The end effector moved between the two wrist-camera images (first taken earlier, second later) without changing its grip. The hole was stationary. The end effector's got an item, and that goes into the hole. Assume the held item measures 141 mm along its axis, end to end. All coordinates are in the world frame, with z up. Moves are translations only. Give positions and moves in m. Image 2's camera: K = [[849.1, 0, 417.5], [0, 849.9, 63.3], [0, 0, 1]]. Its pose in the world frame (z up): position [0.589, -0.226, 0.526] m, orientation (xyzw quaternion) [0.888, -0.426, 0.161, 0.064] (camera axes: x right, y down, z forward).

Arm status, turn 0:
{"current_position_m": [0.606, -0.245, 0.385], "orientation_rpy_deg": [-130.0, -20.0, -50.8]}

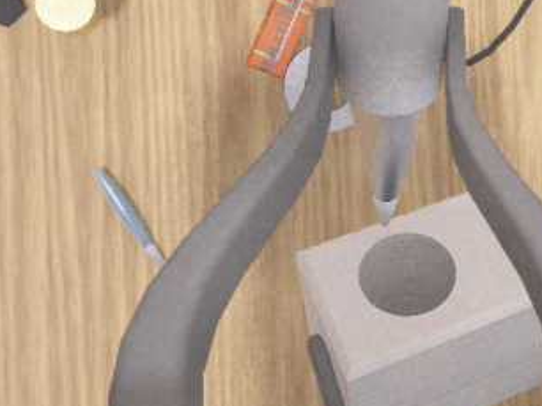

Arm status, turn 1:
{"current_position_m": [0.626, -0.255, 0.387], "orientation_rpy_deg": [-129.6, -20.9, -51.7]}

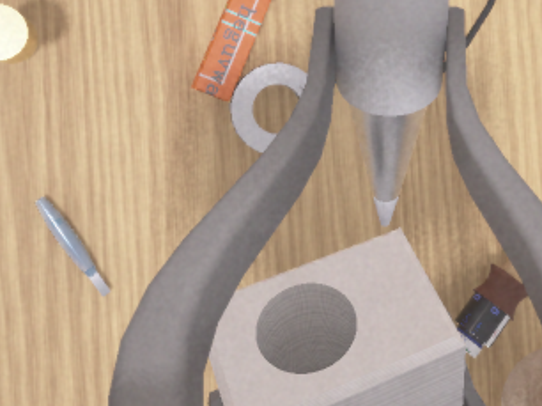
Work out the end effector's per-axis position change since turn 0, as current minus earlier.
[0.020, -0.010, 0.002]
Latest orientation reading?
[-129.6, -20.9, -51.7]
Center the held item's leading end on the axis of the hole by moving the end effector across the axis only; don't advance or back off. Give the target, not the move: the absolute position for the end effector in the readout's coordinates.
[0.604, -0.249, 0.395]
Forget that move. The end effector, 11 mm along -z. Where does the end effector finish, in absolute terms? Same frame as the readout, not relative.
[0.626, -0.255, 0.376]
